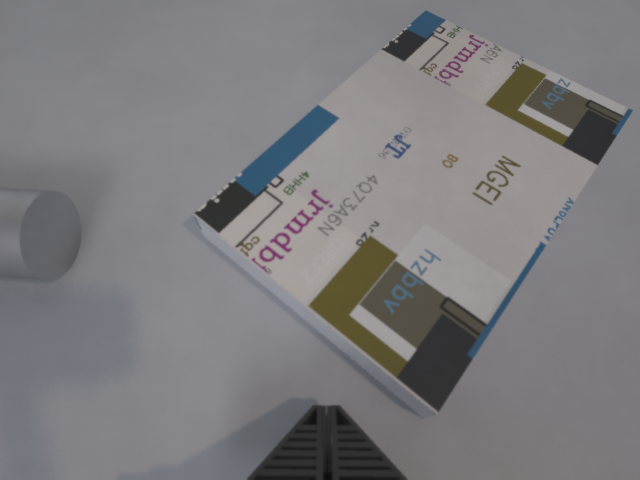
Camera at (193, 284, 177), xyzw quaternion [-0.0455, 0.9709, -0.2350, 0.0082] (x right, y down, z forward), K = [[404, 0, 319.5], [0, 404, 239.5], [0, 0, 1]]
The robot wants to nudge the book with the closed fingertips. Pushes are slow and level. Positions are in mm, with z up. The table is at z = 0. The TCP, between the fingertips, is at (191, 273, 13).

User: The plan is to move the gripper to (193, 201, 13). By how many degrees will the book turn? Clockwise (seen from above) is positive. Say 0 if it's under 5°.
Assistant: 10
